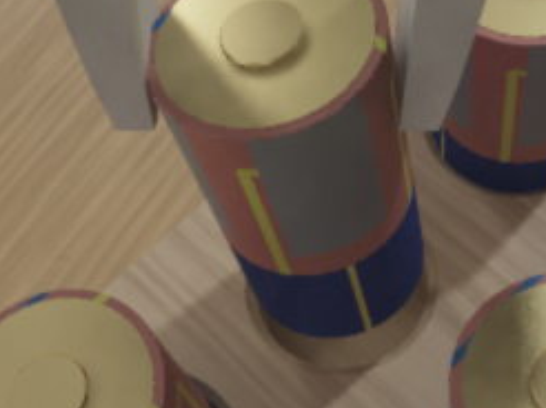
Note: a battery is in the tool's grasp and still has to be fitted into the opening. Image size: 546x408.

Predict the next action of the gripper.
Tilt the battery's rear end 4° toward the viewer, pivoting on its tip. Then guide it straight in.
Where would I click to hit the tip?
(335, 257)
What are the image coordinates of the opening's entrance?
(340, 281)
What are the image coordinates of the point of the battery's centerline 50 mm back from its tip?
(280, 89)
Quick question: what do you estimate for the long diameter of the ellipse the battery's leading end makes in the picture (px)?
177 px
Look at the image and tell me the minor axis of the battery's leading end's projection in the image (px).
153 px
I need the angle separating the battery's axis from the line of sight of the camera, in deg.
30°
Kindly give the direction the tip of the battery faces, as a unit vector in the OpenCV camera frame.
[0.18, 0.50, 0.85]
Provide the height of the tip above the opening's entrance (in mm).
10.6 mm
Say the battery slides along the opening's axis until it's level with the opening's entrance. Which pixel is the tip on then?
(341, 280)
